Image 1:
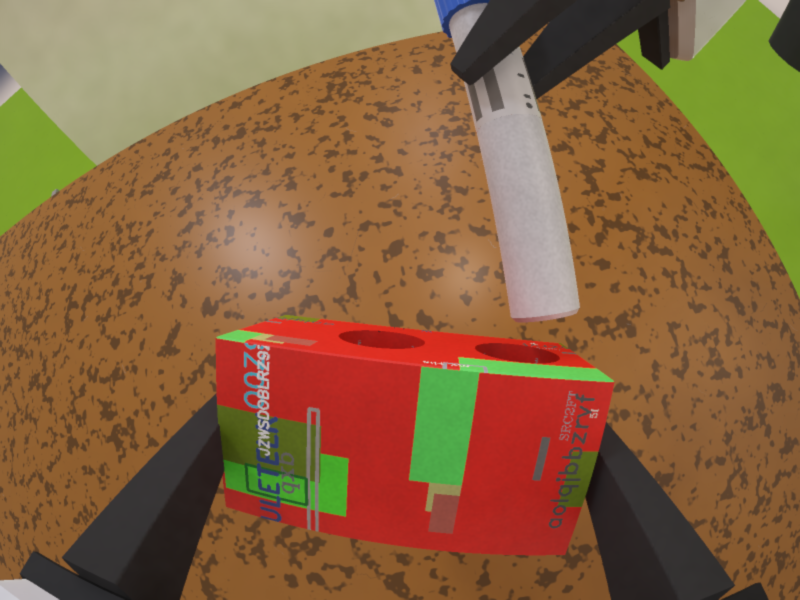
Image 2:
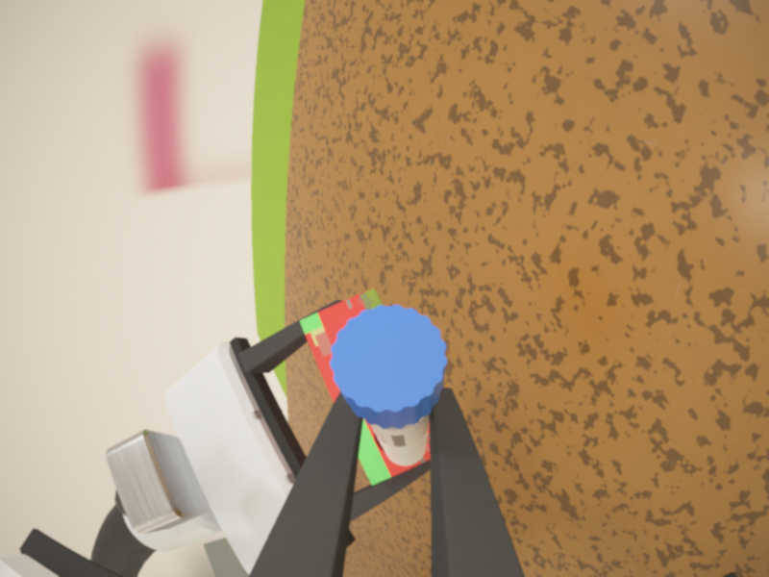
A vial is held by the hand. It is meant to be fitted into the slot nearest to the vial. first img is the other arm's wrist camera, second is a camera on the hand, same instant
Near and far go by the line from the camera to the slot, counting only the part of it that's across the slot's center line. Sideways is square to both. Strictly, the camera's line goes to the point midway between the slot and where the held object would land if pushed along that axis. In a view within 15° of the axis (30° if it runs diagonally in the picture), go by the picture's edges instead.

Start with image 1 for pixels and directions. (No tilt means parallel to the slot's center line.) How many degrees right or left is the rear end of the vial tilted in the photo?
15° left.

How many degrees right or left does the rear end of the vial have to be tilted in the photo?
15° right.
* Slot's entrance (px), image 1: (517, 352)
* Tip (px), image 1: (545, 316)
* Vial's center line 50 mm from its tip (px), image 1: (500, 92)
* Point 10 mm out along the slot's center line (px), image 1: (523, 304)
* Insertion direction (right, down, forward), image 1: [-0.09, 0.99, 0.10]
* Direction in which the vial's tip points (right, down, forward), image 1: [0.16, 0.99, 0.01]
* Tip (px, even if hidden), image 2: (405, 446)
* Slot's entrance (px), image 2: (397, 433)
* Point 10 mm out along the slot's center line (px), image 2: (397, 434)
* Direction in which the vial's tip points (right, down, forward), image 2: [0.08, 0.55, 0.83]
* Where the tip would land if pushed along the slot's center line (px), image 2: (404, 444)
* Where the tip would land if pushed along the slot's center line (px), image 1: (540, 353)

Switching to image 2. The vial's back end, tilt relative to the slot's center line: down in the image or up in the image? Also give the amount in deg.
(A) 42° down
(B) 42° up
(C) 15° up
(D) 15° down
C

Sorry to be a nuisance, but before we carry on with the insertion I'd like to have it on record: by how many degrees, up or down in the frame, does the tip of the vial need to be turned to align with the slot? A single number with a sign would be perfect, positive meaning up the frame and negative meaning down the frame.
+15°
